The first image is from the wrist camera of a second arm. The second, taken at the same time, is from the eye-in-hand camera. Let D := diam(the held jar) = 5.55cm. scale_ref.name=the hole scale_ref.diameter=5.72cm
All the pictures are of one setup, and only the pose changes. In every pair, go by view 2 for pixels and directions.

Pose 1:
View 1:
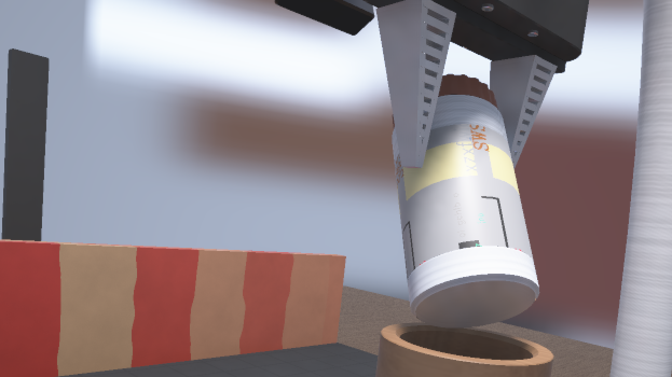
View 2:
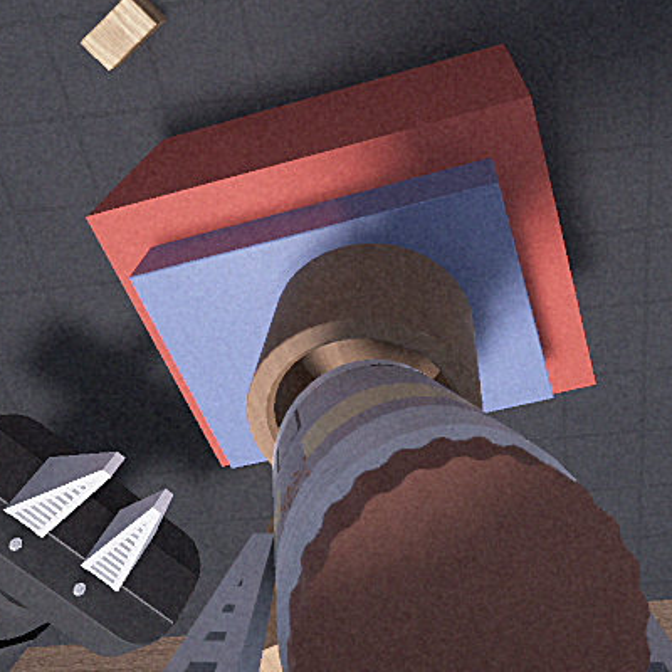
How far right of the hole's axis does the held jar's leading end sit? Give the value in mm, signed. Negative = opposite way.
2.6
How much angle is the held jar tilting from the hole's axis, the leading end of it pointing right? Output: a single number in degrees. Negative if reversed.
-9
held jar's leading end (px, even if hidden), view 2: [370, 455]

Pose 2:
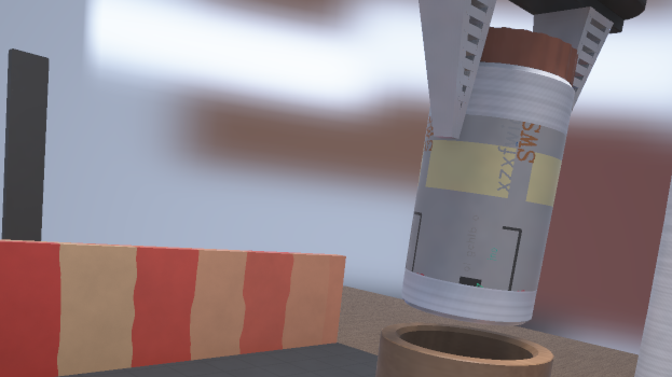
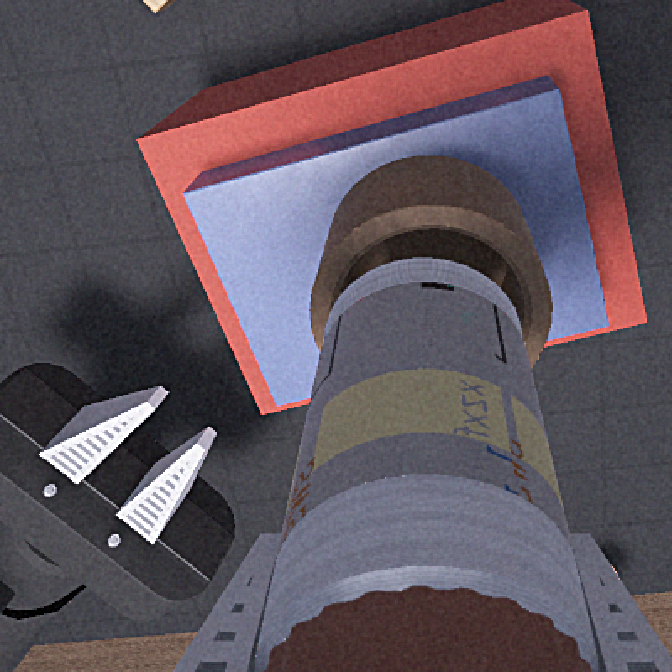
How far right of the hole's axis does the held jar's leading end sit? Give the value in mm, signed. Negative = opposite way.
-2.5
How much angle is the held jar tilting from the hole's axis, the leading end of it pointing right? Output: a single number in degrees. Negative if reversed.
0
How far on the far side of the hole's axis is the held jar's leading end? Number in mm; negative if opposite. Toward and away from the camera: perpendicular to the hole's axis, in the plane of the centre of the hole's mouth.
-1.0
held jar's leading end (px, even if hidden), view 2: [423, 339]

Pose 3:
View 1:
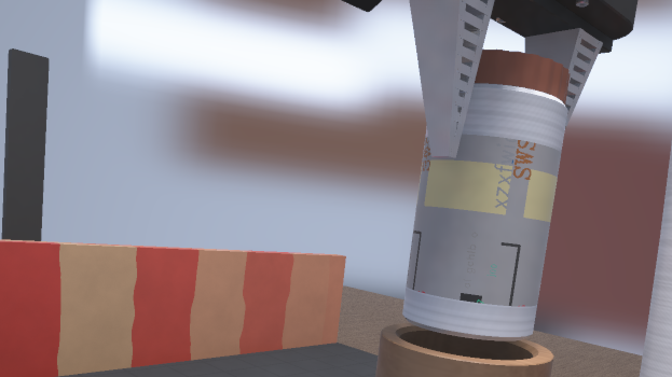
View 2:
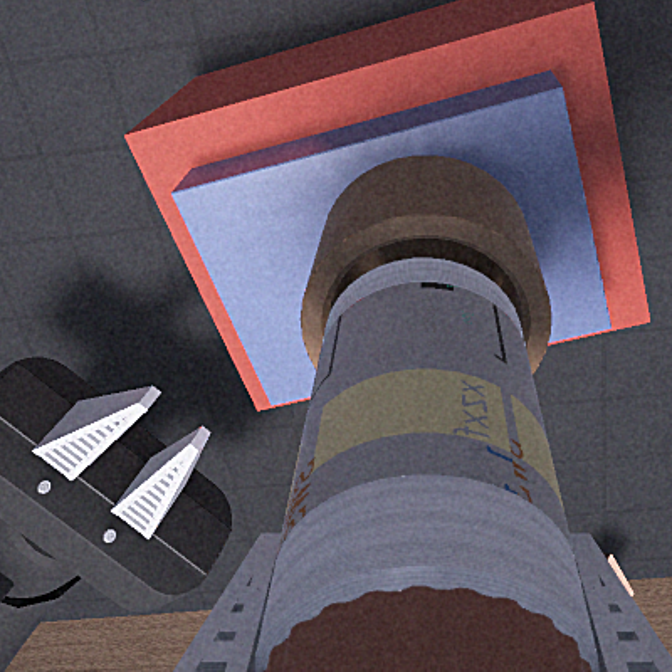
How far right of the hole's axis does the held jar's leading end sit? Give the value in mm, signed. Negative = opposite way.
-0.8
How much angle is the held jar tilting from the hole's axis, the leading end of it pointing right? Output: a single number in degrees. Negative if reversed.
0
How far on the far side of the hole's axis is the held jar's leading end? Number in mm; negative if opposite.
-0.3
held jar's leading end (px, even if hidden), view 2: [423, 339]

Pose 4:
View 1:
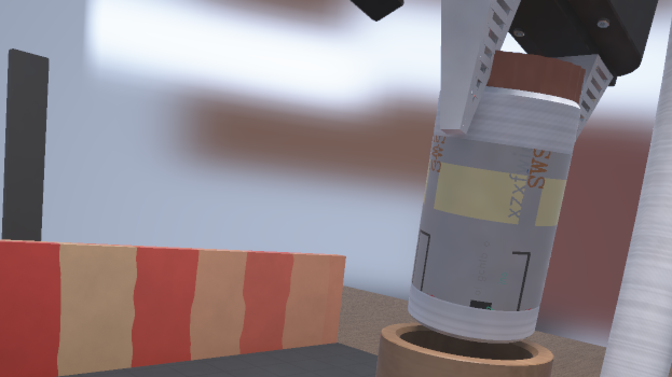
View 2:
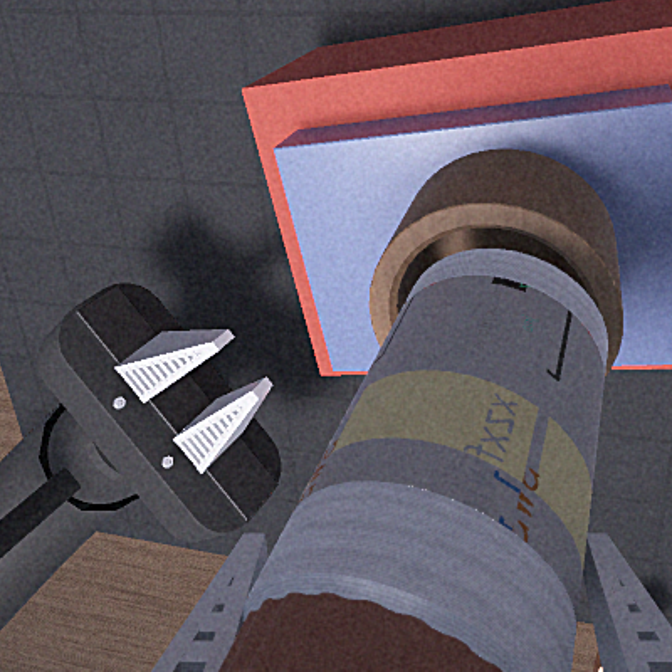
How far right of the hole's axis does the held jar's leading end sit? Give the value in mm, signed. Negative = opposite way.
4.2
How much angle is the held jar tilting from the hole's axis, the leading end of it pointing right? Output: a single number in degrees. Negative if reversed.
5
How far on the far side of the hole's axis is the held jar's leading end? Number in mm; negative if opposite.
-3.1
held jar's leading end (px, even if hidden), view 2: [504, 329]

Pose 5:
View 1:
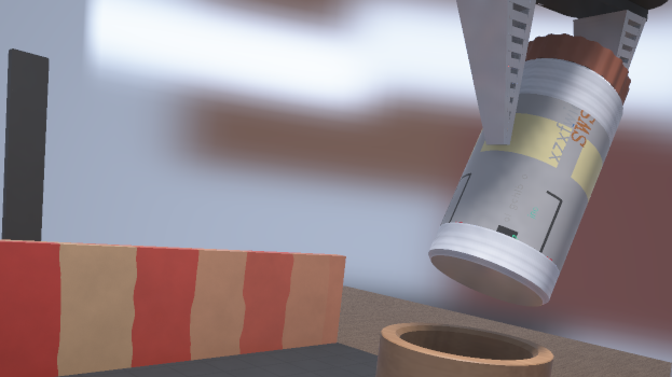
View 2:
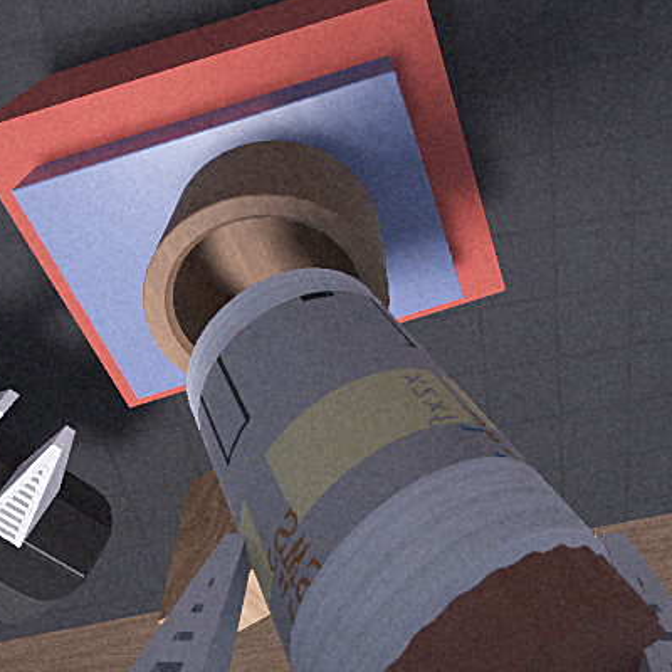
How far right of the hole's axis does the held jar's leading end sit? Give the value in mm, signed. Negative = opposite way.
7.3
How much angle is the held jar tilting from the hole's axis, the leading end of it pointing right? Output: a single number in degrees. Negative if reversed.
-23
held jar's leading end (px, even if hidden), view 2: [289, 356]

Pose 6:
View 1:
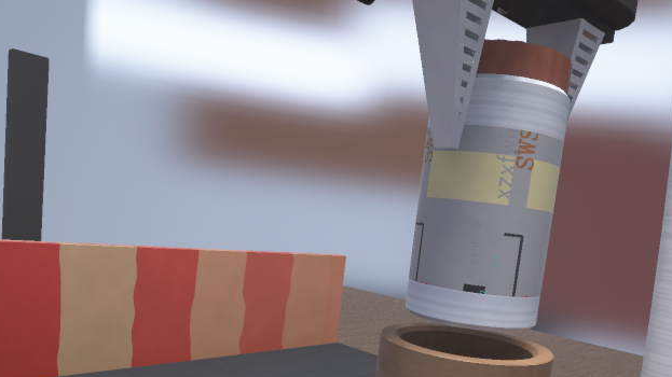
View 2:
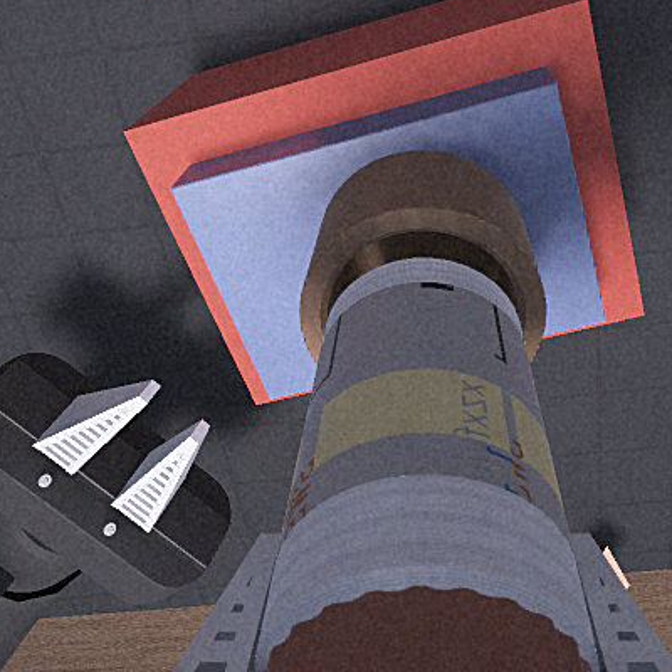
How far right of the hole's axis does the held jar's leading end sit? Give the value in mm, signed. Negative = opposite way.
0.0
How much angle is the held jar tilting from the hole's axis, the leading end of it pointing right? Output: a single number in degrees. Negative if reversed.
0
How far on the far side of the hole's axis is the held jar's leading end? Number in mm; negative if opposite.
0.0
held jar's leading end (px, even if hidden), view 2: [423, 339]
